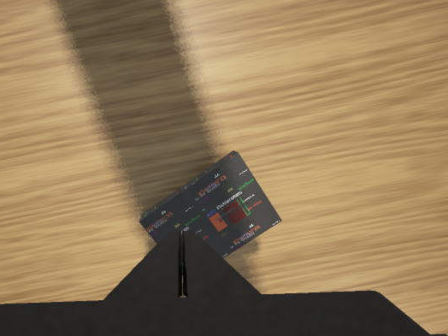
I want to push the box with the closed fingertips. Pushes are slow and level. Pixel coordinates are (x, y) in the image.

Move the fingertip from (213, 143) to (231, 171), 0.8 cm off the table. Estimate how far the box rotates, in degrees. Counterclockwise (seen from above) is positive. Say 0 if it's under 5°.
-16
